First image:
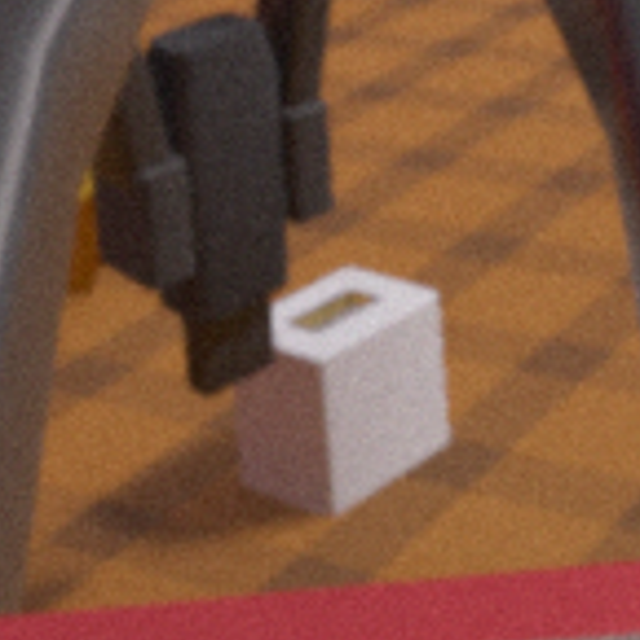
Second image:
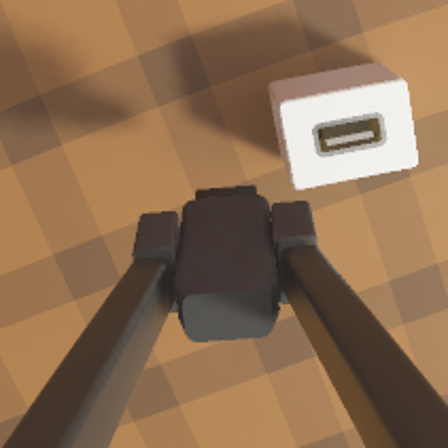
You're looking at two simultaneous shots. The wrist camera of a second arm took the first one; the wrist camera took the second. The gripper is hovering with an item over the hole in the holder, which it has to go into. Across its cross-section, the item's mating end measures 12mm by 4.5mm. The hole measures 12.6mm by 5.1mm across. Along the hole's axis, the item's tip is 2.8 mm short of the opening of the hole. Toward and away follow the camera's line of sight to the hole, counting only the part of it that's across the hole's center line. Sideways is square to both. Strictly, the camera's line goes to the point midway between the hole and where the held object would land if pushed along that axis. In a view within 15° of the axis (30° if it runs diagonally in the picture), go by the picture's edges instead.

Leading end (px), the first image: (232, 375)
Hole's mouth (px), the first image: (333, 310)
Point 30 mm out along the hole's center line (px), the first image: (317, 113)
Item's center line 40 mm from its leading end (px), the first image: (210, 98)
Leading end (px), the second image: (226, 197)
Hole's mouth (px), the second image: (349, 134)
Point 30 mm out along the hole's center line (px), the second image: (378, 173)
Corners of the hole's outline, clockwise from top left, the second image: (316, 128), (378, 116), (382, 141), (321, 153)
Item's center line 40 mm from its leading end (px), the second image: (227, 288)
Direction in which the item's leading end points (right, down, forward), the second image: [-0.06, -0.49, 0.87]
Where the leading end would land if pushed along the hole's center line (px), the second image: (226, 193)
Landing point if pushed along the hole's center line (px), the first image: (234, 395)

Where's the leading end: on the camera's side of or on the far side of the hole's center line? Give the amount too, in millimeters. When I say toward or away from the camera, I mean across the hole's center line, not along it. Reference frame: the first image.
Camera's side, 23 mm

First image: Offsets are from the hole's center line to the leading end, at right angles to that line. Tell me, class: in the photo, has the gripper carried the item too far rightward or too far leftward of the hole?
It has carried it too far leftward.

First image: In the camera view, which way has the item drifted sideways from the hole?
To the left

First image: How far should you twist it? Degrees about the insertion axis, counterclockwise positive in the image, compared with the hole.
+7

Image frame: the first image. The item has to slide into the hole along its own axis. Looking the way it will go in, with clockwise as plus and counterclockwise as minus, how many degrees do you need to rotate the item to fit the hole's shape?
-7°

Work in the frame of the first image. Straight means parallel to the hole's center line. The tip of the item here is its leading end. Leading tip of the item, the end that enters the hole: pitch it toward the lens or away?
Toward the lens

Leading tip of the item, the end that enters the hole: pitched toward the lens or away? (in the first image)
Away
